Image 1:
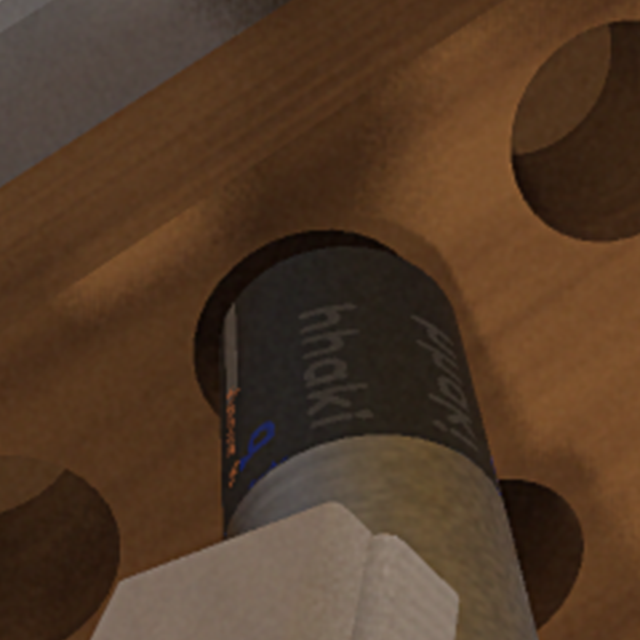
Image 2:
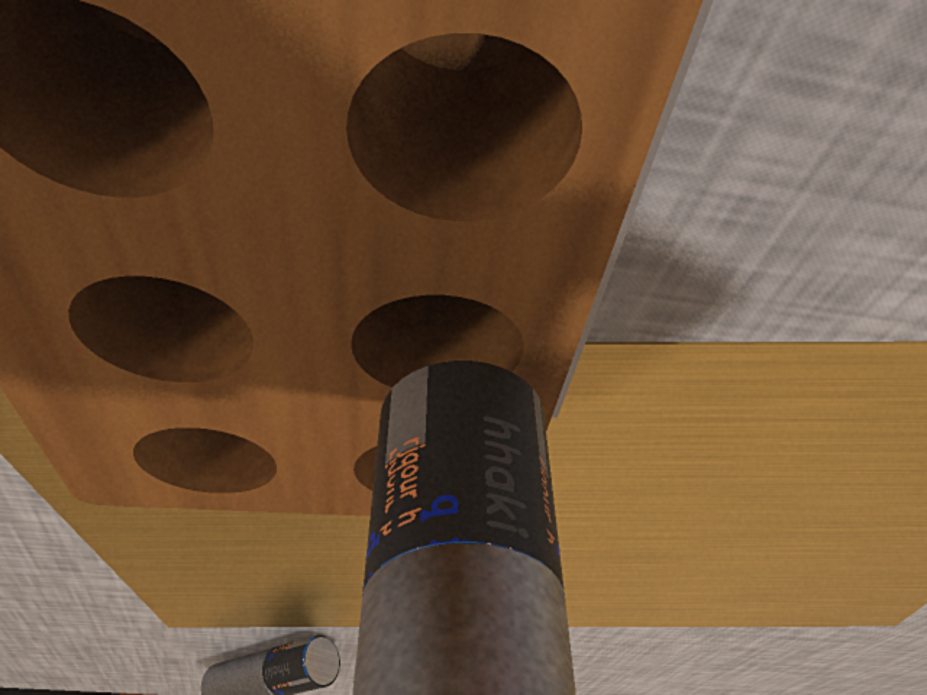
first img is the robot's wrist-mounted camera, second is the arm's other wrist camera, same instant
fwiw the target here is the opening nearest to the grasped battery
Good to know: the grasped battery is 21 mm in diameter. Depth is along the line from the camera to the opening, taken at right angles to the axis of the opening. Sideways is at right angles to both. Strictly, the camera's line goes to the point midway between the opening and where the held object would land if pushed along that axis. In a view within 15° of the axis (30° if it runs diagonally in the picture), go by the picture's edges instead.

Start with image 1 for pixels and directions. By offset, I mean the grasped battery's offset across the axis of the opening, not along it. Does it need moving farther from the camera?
Yes.
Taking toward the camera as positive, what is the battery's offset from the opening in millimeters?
3.6 mm
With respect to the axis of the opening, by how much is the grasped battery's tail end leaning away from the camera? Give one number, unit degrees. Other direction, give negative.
2
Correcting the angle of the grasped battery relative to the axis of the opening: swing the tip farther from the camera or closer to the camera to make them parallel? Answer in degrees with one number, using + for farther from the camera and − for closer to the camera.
2
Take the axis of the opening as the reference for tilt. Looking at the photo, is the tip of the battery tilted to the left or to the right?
To the right.
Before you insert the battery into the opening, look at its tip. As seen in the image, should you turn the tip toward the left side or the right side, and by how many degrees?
The left side, 13 degrees
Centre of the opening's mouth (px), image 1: (316, 341)
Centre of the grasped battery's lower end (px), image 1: (341, 346)
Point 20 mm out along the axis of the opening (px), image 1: (376, 443)
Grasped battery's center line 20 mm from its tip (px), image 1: (361, 490)
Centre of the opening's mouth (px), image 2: (437, 349)
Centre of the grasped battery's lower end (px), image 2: (462, 419)
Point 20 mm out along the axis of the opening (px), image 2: (434, 486)
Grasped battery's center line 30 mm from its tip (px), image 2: (463, 634)
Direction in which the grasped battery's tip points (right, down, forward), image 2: [-0.01, -0.65, 0.76]
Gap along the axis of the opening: 9.3 mm
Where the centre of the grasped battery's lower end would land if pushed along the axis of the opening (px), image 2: (462, 359)
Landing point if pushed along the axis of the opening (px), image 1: (314, 303)
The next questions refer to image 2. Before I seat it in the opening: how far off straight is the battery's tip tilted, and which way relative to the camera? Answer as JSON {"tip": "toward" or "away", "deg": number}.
{"tip": "away", "deg": 13}
